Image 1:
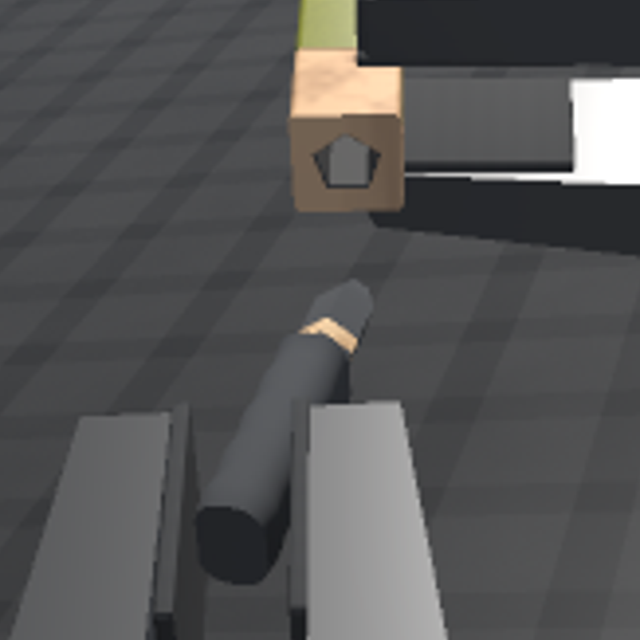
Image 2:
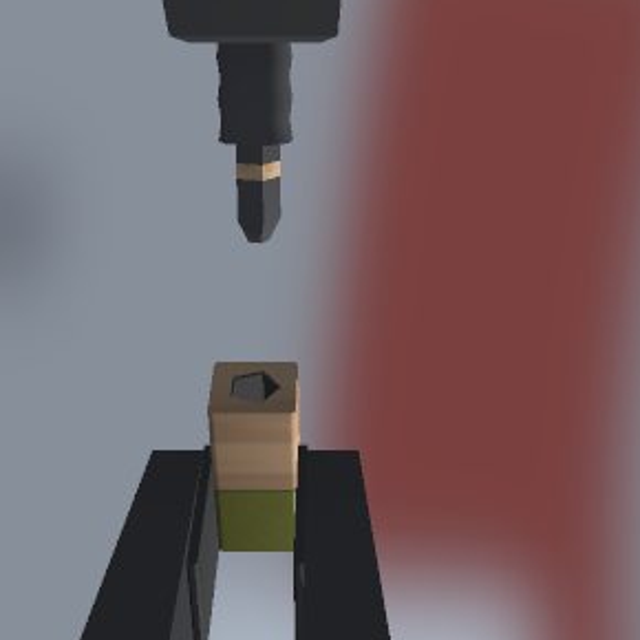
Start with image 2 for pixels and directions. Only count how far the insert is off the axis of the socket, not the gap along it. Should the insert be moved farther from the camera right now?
Yes

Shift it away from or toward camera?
Away

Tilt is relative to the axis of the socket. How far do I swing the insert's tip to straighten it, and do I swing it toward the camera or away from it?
15°, away from the camera

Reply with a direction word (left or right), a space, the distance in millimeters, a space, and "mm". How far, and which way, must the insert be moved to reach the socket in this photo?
left 1.3 mm

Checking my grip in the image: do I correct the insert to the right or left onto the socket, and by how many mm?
Left, 1.3 mm
